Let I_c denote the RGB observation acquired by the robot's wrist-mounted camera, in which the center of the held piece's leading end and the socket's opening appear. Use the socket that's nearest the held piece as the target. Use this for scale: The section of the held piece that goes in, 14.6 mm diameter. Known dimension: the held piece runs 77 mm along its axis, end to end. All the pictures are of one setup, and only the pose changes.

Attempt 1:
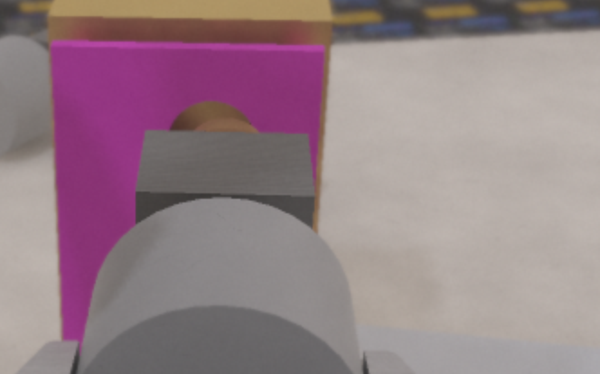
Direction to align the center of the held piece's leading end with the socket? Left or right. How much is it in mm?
3 mm left

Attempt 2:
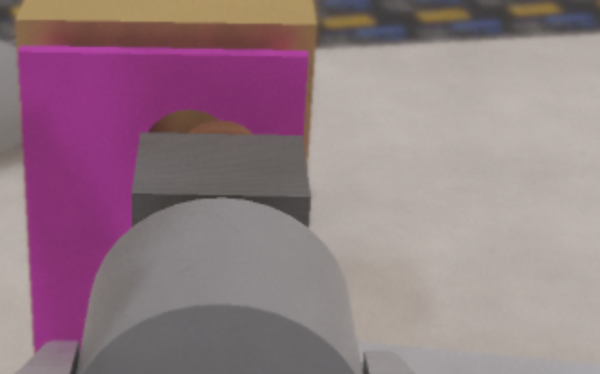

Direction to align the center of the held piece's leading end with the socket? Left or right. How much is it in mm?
5 mm left

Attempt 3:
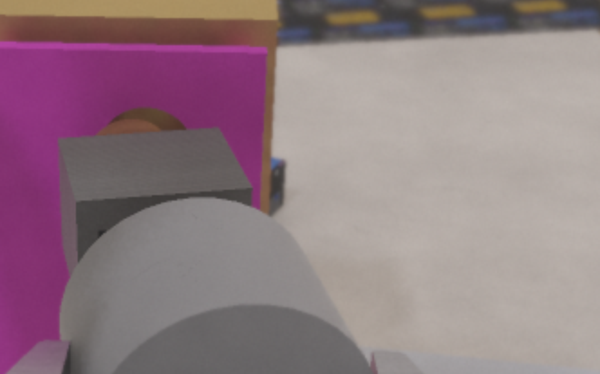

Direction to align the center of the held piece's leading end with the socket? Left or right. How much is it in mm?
3 mm right

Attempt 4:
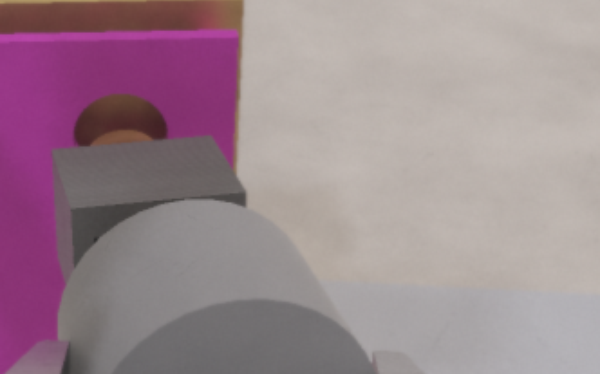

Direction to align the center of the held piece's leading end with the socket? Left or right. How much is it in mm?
0 mm
